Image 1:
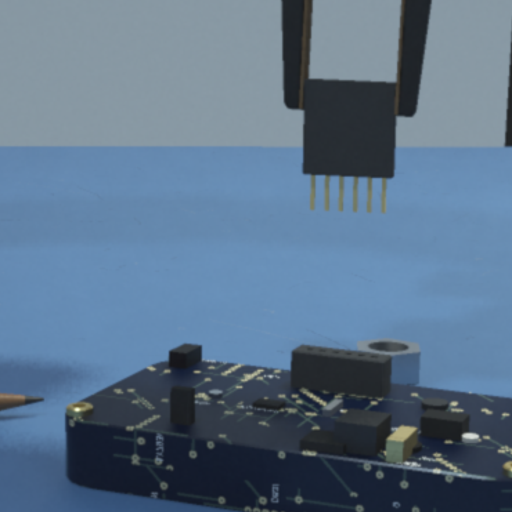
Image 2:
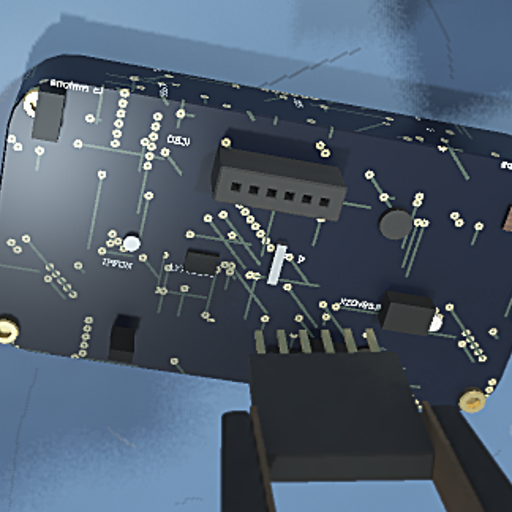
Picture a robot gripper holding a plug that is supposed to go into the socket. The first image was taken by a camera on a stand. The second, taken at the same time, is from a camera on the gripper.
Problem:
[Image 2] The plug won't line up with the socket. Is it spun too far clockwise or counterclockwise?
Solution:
It's spun 11.8° too far counterclockwise.

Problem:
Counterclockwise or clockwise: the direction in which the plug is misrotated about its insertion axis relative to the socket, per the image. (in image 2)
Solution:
counterclockwise

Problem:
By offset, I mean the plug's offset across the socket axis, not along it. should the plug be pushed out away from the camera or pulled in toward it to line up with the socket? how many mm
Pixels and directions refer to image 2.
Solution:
pulled in toward the camera, 5.8 mm

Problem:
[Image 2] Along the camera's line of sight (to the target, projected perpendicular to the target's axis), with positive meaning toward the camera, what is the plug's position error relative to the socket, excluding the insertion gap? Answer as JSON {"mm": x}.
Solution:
{"mm": -5.8}

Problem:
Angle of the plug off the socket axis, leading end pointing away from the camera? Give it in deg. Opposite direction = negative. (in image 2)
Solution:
+2.2

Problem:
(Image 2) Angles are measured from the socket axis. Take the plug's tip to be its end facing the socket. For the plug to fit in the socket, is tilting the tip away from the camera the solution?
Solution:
No

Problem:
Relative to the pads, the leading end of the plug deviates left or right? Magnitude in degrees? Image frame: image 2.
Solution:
Right, 1.2 degrees
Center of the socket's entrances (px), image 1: [341, 352]
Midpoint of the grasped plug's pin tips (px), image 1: [347, 211]
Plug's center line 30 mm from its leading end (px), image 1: [350, 87]
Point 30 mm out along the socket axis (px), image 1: [345, 237]
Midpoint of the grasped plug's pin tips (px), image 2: [313, 332]
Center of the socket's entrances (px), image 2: [280, 195]
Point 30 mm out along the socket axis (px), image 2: [302, 277]
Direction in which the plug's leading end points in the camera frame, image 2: [-0.02, -0.37, 0.93]
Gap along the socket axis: 37.4 mm
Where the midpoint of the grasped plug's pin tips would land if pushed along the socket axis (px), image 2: [284, 221]
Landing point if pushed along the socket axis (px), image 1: [342, 358]

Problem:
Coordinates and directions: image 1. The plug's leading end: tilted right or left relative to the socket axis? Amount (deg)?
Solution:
Right, 0.6 degrees
